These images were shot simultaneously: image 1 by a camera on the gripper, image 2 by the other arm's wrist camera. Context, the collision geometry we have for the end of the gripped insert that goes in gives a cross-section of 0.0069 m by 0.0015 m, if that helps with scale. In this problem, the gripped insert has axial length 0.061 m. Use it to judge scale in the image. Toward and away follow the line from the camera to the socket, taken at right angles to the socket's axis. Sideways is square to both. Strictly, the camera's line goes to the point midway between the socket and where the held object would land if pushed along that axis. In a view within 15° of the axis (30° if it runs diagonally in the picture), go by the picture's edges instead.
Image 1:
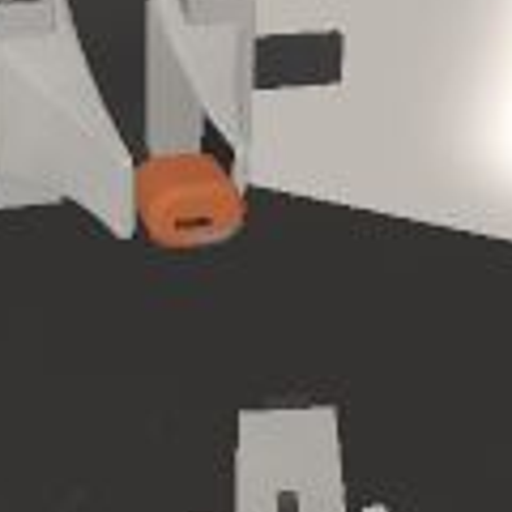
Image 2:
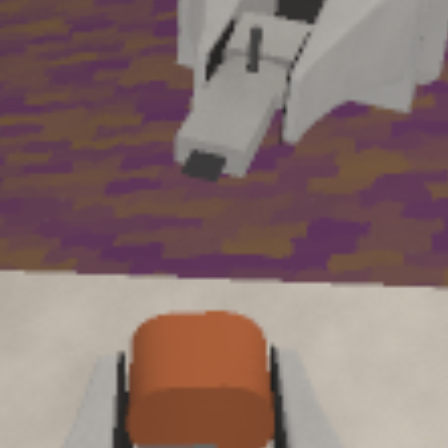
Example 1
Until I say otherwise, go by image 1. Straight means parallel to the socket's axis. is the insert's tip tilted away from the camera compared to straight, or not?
yes

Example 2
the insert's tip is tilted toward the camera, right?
no

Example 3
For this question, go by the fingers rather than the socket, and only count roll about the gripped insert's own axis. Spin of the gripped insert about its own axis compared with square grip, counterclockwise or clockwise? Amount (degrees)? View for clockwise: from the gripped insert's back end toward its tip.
0°

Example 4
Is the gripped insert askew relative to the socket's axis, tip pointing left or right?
right

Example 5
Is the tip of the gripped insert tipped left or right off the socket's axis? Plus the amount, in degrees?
right, 16°

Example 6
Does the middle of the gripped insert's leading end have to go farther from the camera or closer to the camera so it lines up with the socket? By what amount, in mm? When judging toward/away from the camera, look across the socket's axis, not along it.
closer, 4.8 mm
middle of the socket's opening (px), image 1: [192, 223]
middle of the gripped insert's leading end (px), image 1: [286, 400]
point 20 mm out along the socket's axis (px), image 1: [224, 273]
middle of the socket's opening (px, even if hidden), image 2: [208, 342]
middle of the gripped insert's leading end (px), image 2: [198, 175]
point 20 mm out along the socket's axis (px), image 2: [204, 255]
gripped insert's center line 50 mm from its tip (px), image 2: [266, 54]
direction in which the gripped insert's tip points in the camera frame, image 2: [-0.36, 0.44, -0.83]
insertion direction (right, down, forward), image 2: [-0.03, 0.44, -0.90]
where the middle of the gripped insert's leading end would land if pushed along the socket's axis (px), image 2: [206, 370]
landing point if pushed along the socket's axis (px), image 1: [194, 247]
